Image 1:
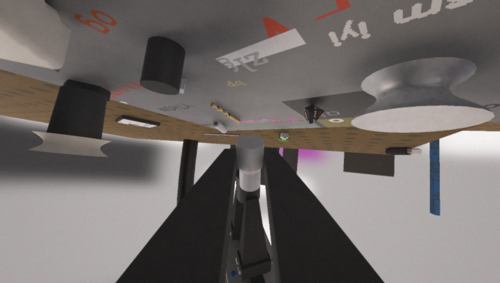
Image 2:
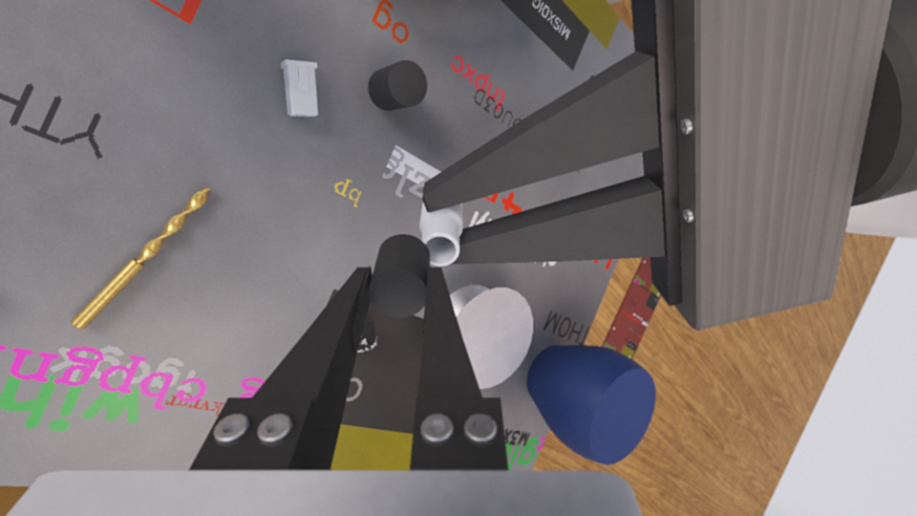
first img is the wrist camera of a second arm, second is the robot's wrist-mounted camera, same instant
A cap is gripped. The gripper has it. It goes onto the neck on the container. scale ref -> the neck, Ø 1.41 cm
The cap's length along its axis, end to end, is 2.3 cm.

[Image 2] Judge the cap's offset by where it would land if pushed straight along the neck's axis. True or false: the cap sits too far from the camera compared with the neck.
True
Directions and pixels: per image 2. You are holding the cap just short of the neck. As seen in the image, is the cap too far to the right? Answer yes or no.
No
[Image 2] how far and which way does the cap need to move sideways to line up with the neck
12.6 mm right
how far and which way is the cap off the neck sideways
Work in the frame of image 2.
12.6 mm left
